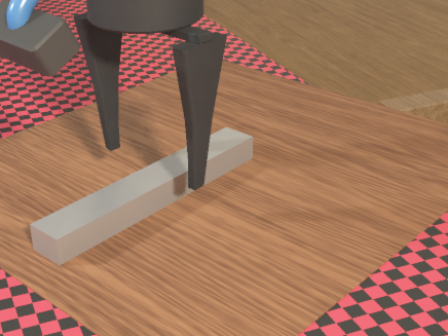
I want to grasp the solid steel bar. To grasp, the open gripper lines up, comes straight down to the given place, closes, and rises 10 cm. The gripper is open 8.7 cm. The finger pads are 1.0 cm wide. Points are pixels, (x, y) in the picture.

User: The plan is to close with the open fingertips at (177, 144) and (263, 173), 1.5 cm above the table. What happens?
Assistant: It swings in the fingers, since they grip too far from its center of mass.
